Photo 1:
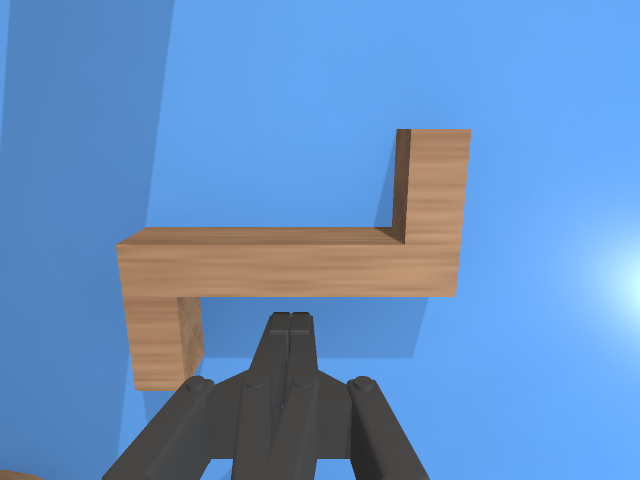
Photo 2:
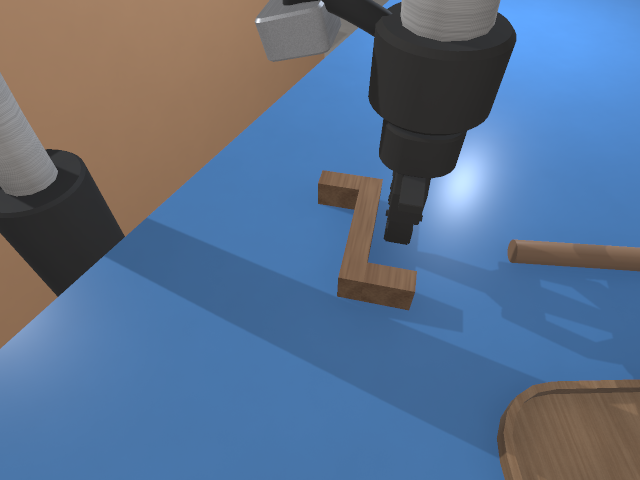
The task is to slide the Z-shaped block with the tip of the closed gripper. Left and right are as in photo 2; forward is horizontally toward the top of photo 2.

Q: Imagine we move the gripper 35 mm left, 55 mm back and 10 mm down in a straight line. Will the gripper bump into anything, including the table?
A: Yes.
